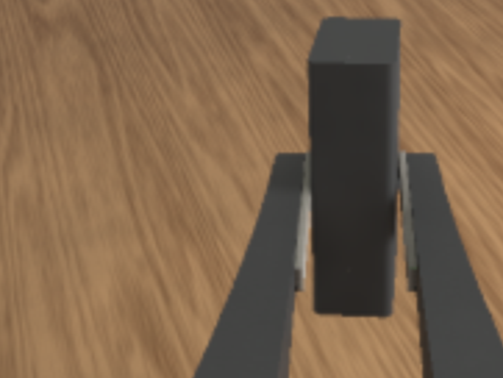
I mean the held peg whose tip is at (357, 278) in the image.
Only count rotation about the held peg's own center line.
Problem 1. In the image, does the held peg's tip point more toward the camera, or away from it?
Away
